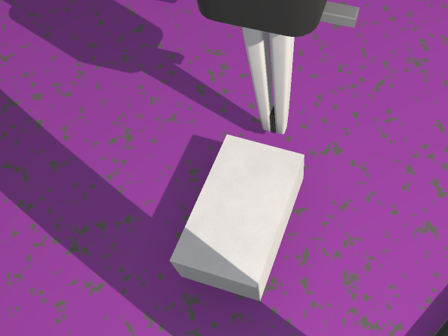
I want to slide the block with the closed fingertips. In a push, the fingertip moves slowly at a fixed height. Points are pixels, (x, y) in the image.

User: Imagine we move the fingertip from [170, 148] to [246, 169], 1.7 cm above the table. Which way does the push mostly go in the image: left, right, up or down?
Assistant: right

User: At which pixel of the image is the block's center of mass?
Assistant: [243, 215]

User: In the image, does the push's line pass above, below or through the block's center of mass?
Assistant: Above it

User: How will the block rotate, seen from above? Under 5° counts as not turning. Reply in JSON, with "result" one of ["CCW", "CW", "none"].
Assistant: {"result": "CW"}
